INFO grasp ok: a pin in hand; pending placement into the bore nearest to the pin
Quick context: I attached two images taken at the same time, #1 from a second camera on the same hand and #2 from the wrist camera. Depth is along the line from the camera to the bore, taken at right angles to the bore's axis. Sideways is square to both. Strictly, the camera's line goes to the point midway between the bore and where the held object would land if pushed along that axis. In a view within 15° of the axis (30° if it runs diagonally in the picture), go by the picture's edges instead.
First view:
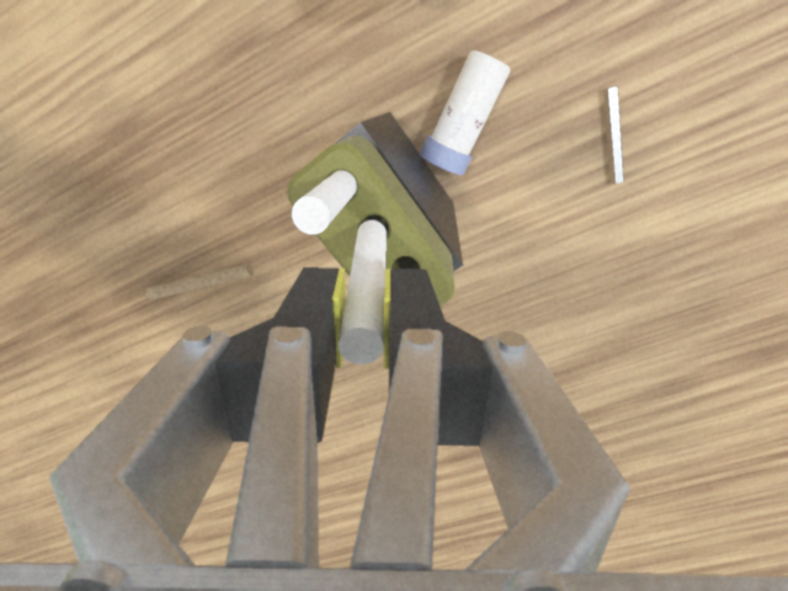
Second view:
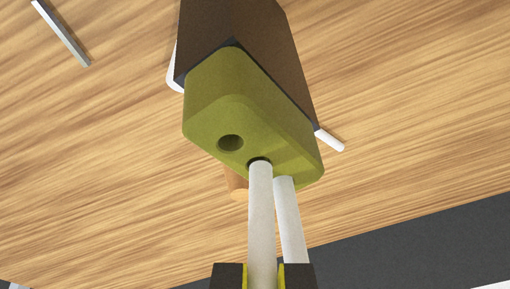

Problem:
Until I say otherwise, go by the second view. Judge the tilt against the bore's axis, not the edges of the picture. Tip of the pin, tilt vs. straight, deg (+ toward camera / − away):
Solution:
-6°

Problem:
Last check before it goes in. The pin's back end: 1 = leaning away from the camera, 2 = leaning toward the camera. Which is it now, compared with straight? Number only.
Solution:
2

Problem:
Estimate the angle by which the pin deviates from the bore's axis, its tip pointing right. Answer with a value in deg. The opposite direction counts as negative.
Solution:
5
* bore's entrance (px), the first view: (374, 229)
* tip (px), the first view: (371, 233)
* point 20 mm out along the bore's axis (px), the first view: (365, 248)
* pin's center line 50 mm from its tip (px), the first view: (364, 314)
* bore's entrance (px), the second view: (258, 165)
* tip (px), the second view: (260, 168)
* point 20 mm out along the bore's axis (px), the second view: (264, 208)
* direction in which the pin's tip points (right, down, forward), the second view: [0.00, -0.69, 0.72]
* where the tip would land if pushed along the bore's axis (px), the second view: (260, 163)
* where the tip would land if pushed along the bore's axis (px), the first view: (372, 231)
